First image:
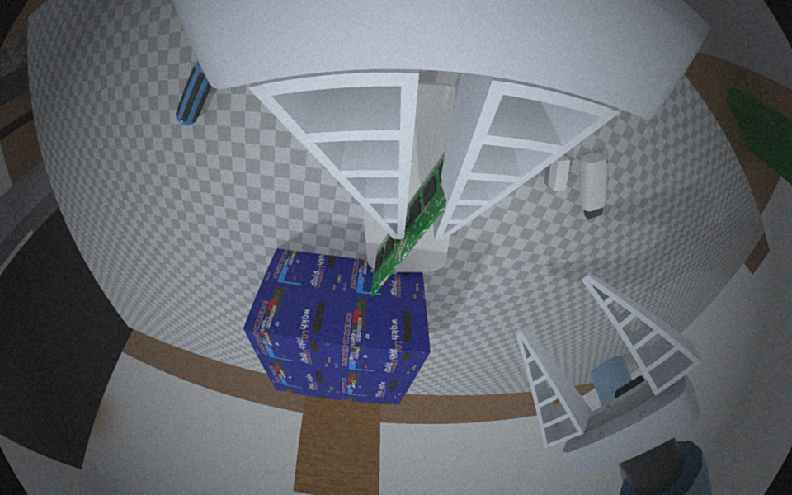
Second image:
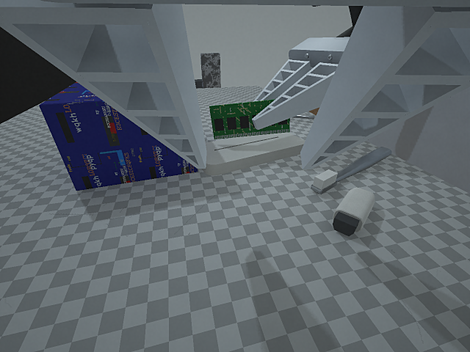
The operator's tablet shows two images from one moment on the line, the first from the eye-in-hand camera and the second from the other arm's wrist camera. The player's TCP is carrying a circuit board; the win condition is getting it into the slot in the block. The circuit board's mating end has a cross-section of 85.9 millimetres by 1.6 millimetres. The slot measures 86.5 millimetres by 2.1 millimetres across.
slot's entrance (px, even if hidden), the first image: (403, 195)
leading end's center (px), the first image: (410, 202)
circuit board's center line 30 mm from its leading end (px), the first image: (409, 239)
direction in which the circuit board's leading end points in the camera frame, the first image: [0.06, -0.71, 0.71]
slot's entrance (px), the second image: (248, 143)
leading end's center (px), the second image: (251, 135)
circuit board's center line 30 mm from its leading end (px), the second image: (249, 109)
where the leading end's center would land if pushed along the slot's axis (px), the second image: (251, 144)
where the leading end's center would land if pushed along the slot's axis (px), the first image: (409, 193)
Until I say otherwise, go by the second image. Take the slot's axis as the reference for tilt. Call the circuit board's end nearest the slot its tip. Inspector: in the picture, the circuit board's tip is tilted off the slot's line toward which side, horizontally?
Right
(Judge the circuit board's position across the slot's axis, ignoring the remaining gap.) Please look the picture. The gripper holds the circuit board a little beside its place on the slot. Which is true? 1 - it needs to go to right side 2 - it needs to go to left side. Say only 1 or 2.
2
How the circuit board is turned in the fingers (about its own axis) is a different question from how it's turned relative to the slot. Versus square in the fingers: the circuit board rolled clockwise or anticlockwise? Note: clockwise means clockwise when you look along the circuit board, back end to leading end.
clockwise
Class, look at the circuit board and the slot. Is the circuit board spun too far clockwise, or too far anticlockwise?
clockwise
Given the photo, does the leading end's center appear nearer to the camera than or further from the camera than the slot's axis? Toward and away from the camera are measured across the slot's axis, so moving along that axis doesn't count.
nearer
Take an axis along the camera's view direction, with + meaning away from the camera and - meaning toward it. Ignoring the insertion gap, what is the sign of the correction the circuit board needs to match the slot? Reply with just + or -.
+
